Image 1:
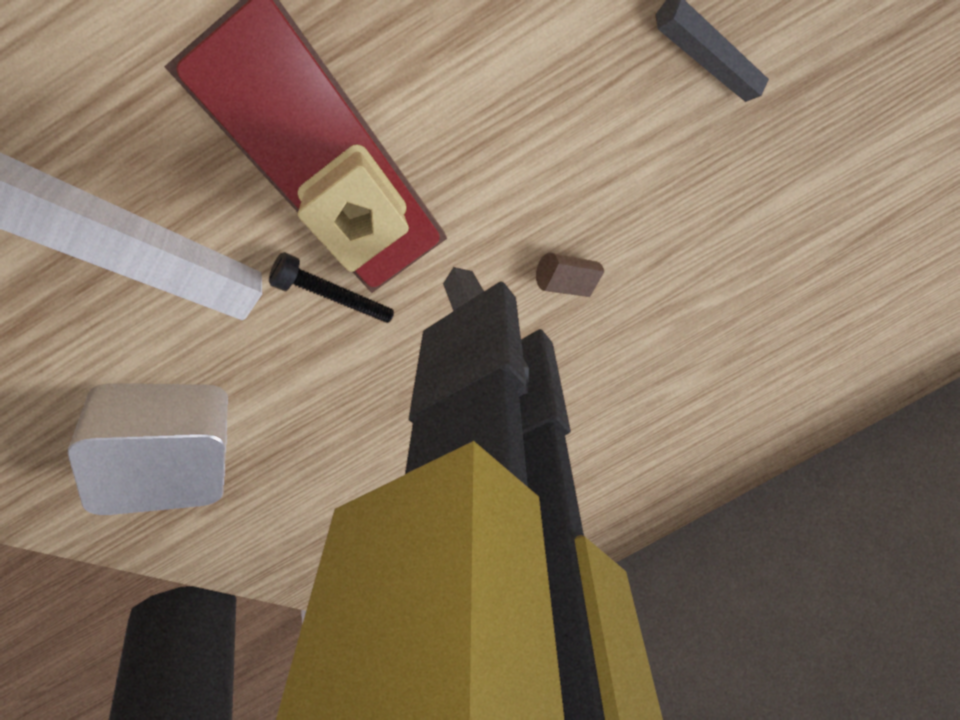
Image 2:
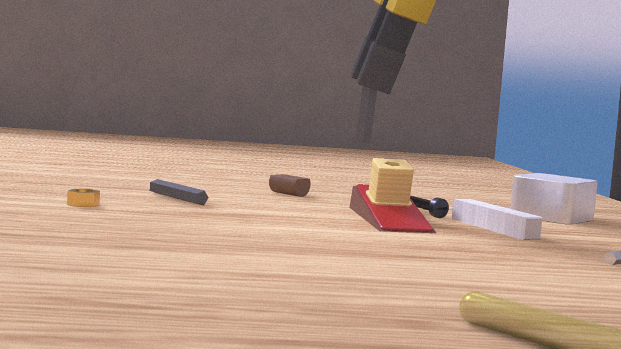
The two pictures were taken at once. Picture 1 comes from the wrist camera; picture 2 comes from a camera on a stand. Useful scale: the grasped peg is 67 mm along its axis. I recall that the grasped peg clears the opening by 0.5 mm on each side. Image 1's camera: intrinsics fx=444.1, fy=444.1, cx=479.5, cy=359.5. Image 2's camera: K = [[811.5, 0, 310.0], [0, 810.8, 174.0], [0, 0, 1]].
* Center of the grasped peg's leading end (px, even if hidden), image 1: (459, 281)
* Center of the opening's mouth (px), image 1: (355, 222)
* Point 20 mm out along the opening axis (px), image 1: (356, 242)
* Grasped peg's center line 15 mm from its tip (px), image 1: (466, 297)
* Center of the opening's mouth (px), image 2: (393, 163)
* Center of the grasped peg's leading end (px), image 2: (362, 140)
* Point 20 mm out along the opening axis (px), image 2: (396, 137)
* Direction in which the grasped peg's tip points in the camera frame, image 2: [-0.10, 0.93, 0.36]
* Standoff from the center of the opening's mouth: 7.1 mm
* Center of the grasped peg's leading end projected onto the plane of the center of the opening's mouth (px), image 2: (361, 149)
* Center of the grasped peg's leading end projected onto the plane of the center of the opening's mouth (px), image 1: (455, 273)

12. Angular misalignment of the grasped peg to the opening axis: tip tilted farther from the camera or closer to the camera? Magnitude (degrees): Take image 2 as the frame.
Farther, 4 degrees

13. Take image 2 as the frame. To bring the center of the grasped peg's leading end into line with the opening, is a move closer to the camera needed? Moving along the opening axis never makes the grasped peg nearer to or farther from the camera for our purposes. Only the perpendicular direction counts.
Yes

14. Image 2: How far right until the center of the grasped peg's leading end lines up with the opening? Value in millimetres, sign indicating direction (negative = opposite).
24.5

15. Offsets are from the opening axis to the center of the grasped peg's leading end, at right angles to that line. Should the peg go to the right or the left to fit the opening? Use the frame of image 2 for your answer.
It should go to the right.

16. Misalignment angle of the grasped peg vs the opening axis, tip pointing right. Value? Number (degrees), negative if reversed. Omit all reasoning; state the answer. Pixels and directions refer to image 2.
-1

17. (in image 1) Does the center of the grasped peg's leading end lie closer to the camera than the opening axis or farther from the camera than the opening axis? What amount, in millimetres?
Farther, 27.5 mm

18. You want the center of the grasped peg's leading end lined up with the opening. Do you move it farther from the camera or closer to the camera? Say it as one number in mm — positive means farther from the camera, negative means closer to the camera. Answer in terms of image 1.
-27.5
